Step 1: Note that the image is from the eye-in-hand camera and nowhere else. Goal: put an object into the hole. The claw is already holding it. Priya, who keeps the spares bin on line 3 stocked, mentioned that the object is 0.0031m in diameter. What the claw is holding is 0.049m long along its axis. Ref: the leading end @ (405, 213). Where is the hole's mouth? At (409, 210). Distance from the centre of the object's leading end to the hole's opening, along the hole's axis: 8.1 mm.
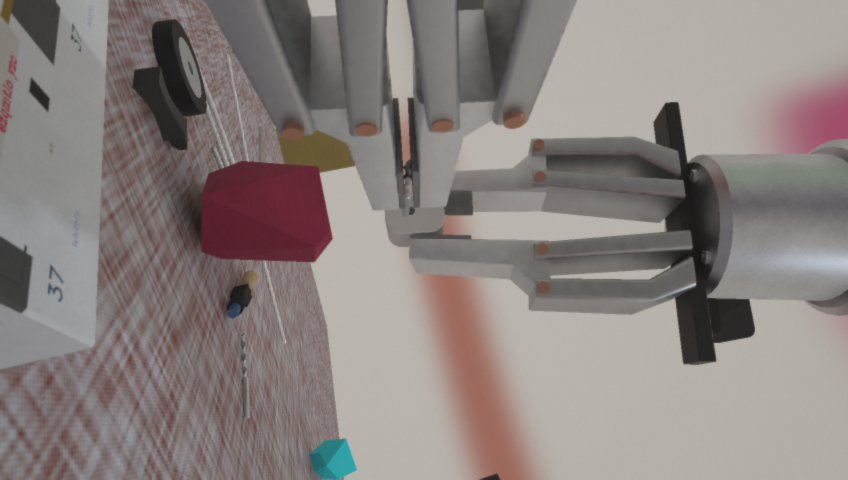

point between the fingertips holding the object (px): (407, 174)
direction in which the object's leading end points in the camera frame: [-0.07, 0.25, 0.97]
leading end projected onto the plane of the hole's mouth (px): (405, 220)
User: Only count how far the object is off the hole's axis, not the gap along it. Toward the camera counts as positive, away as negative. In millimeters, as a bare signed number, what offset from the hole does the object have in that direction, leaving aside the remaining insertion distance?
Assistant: 4.5
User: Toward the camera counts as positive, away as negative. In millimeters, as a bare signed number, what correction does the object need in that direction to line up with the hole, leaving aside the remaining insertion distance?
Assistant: -4.5
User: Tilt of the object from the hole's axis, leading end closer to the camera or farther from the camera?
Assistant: farther
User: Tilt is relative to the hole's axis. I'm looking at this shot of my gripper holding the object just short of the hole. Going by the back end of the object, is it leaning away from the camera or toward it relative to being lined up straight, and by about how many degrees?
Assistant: Toward the camera, 6°
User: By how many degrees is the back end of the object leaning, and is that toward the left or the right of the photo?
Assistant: 2°, toward the right.
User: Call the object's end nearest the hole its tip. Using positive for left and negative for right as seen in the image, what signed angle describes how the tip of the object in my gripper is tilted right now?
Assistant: 2°
